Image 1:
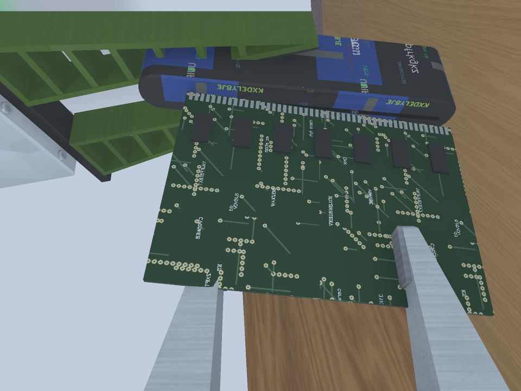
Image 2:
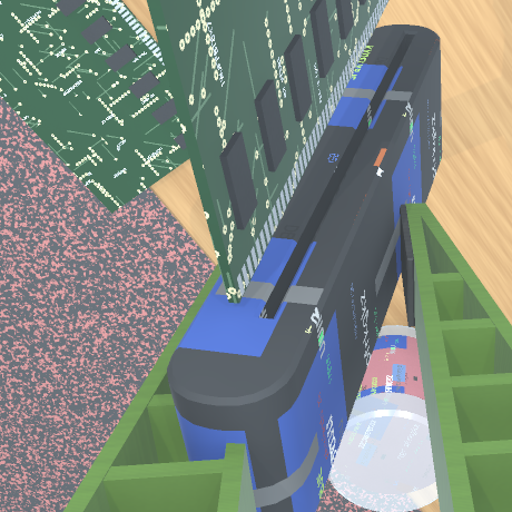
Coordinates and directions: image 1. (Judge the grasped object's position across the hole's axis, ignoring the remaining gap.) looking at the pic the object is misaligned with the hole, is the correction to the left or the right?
to the left
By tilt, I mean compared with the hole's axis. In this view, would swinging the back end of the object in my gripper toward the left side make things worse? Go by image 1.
Yes
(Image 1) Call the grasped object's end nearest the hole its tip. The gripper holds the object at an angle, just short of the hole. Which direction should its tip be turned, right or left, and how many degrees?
Left, 3 degrees
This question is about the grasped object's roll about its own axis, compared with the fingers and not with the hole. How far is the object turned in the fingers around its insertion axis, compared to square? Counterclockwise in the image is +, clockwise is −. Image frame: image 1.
-9°
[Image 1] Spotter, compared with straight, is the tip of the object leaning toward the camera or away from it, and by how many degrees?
Away from the camera, 3°
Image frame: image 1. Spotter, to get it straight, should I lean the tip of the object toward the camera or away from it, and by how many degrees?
Toward the camera, 3°
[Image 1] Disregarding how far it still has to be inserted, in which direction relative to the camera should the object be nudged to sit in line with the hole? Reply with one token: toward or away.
away
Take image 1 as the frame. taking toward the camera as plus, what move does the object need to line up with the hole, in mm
-4.4 mm
